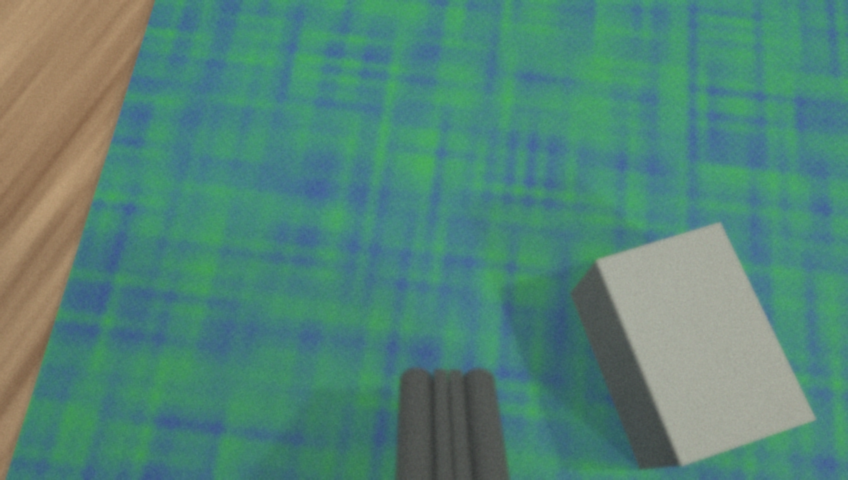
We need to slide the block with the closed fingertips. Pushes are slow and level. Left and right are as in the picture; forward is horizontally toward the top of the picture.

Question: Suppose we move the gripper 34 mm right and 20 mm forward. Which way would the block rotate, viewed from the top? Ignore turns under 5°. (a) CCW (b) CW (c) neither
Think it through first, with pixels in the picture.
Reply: The push goes from [445, 422] to [665, 287].
In the picture, it goes mostly right.
The center of mass is at [679, 349]. Projected to the push's height, it's at [690, 342].
The push's line passes above the center of mass.
Pushing right, above the center of mass, turns it clockwise.
Answer: b

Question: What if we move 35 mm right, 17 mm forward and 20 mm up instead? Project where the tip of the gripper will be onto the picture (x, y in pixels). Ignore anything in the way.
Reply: [726, 269]

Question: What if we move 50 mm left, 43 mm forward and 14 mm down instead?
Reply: [164, 185]
